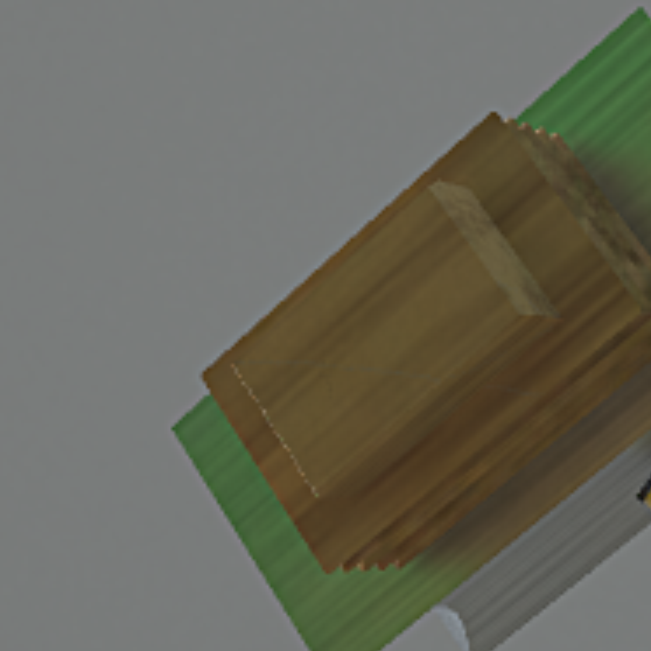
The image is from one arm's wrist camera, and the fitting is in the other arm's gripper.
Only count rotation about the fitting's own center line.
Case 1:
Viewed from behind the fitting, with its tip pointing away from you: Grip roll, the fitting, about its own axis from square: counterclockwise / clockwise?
Counterclockwise
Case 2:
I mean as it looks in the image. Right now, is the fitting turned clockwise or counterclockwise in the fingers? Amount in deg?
14 degrees clockwise
